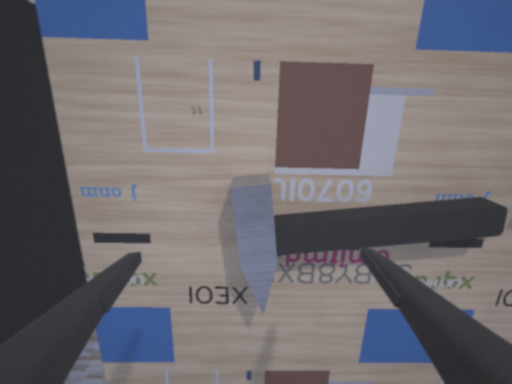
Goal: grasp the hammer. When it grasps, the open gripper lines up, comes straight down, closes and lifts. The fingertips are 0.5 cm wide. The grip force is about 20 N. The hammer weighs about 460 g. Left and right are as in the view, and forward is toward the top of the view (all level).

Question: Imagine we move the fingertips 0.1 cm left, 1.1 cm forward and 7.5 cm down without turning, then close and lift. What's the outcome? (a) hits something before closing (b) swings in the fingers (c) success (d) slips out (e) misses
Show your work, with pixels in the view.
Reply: Open fingertips: (177, 185) and (321, 183)
Their height above the table: 0.8 cm
Way in: clear.
The fingers overlap it by 1.8 cm from their tips.
Width at the pads: 2.5 cm
Once gripped, the pads press on it about 5° from head-on.
Weight: about 460 g
Center of mass: (268, 233), 3.7 cm horizontally from the middle of where it's gripped
The pads can hold that.
Answer: c

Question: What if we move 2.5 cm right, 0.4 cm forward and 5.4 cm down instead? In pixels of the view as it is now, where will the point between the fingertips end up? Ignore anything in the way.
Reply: (289, 204)

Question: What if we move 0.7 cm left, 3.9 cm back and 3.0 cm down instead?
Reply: (240, 285)

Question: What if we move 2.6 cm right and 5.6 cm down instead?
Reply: (290, 209)
